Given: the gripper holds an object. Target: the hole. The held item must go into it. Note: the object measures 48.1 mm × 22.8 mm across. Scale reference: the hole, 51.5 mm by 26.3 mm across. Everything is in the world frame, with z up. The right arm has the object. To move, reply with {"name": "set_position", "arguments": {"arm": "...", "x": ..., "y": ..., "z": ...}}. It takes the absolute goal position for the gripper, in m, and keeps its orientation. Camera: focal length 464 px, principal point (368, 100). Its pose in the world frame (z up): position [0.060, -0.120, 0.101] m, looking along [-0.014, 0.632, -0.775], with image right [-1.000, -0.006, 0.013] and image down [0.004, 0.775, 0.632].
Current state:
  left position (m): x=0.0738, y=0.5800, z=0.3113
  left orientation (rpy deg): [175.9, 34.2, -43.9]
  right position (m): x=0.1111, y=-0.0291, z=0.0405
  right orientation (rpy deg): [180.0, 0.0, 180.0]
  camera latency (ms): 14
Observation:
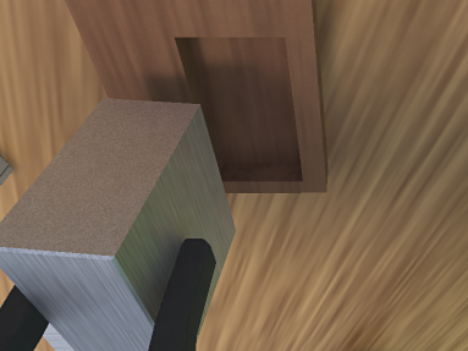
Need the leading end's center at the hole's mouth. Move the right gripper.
{"name": "set_position", "arguments": {"arm": "right", "x": 0.0944, "y": -0.0363, "z": 0.0282}}

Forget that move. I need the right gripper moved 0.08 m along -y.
{"name": "set_position", "arguments": {"arm": "right", "x": 0.1111, "y": -0.1091, "z": 0.0405}}

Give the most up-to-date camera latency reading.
14 ms
